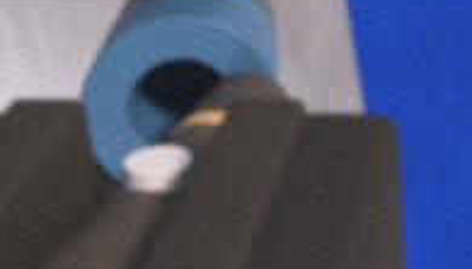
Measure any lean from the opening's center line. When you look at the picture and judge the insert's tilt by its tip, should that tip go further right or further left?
The tip should go further left.

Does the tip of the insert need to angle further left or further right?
Further left

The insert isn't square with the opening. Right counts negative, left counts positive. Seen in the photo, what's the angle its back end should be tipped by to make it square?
-13.9°

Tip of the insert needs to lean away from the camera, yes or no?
Yes

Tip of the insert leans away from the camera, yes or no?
No

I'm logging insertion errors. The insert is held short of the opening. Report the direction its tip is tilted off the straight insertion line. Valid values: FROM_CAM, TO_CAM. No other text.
TO_CAM

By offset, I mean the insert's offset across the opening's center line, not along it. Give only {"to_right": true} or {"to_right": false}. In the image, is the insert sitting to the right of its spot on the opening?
{"to_right": true}

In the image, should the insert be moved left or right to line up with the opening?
Left

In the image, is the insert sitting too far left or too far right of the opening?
Right
